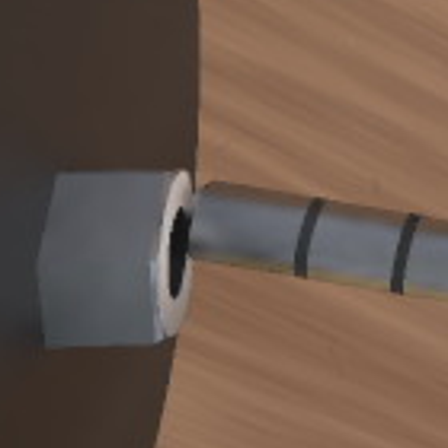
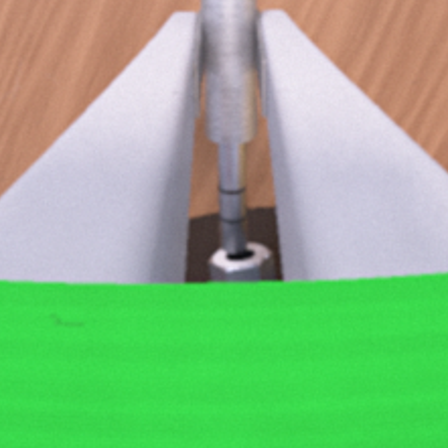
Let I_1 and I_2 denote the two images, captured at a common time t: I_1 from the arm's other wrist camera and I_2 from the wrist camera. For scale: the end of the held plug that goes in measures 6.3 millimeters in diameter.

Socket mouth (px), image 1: (177, 252)
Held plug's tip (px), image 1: (191, 217)
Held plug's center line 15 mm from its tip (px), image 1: (382, 249)
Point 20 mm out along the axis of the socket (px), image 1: (443, 246)
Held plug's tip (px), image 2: (233, 248)
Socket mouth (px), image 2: (240, 255)
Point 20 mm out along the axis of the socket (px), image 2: (228, 174)
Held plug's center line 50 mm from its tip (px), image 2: (229, 44)
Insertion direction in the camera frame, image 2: [0.14, 0.98, 0.13]
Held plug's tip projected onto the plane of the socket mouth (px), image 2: (233, 251)
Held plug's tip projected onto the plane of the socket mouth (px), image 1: (183, 217)
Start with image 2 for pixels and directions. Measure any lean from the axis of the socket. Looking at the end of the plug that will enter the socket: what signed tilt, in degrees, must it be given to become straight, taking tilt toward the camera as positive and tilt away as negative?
10°
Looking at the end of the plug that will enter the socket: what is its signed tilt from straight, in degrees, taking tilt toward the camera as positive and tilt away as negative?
-10°
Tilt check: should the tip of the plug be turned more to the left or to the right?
right
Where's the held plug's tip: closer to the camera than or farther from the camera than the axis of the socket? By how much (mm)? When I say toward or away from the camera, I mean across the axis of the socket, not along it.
Farther, 2.8 mm
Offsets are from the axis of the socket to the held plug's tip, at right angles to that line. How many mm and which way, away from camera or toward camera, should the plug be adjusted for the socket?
2.8 mm toward the camera.
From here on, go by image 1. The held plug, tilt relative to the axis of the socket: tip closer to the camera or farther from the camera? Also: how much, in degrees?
Farther, 5 degrees
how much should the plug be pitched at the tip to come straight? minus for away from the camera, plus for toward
+5°
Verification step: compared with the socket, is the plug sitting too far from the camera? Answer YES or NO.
YES
